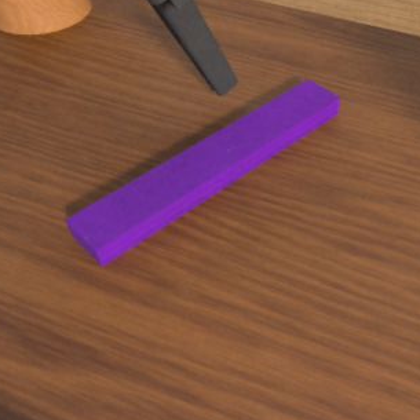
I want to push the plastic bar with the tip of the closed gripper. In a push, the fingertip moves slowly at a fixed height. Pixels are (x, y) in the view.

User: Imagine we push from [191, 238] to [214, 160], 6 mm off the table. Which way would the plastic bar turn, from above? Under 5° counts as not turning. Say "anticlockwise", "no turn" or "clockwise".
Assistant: clockwise
